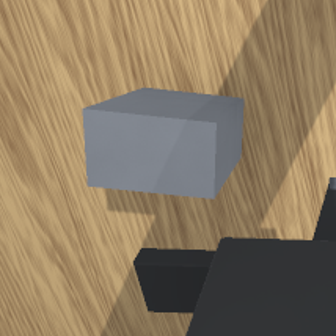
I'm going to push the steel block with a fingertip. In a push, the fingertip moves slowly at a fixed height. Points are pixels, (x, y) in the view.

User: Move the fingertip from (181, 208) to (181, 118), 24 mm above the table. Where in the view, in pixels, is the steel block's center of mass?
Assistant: (175, 137)

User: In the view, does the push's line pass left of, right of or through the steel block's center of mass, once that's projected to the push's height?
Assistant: Through it

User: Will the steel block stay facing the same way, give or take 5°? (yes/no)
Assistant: yes
